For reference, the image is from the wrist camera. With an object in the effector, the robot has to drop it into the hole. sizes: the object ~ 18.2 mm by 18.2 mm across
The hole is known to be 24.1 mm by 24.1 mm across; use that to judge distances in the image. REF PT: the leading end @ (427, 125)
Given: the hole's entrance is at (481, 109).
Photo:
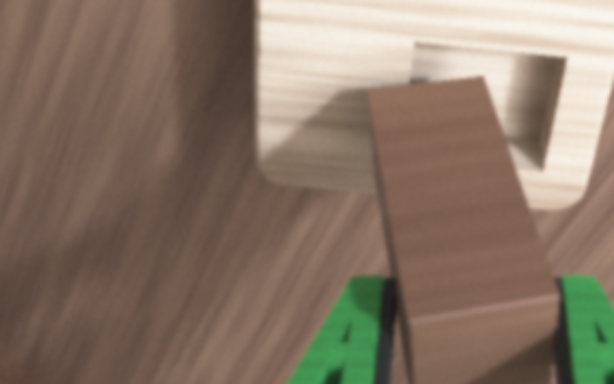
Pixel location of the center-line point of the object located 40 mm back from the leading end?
(479, 335)

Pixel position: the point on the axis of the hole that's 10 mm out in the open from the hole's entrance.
(482, 151)

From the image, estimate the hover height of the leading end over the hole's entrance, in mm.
2.3 mm

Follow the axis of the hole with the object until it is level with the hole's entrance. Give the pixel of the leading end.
(427, 116)

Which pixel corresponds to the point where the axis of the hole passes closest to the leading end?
(481, 118)

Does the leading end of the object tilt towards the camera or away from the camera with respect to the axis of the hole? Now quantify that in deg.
towards, 2°

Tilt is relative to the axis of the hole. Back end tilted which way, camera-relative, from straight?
Away from the camera.

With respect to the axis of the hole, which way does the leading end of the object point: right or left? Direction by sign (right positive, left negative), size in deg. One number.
-12

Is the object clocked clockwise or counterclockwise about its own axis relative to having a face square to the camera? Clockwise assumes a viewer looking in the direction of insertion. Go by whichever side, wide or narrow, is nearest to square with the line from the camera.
clockwise

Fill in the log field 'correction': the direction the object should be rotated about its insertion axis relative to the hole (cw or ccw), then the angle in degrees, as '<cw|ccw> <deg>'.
cw 7

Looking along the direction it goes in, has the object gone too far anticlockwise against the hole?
Yes

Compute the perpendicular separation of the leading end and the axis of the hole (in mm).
8.8 mm
